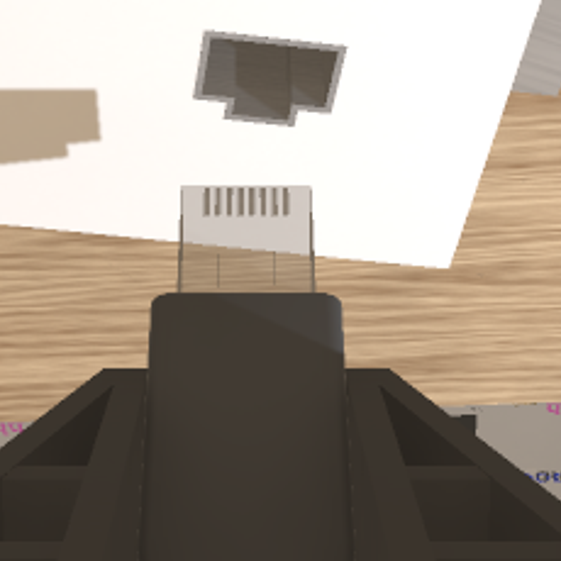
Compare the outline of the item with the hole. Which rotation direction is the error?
Counterclockwise
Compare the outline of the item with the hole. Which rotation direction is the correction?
Clockwise
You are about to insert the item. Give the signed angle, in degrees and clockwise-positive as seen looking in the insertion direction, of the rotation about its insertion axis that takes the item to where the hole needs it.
+8°
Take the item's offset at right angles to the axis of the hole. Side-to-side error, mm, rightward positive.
-2.2 mm
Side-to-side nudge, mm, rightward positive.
2.2 mm
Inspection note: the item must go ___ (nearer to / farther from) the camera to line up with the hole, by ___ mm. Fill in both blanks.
Nearer to, 2.7 mm
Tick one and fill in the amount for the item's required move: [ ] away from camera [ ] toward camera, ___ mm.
Toward camera, 2.7 mm
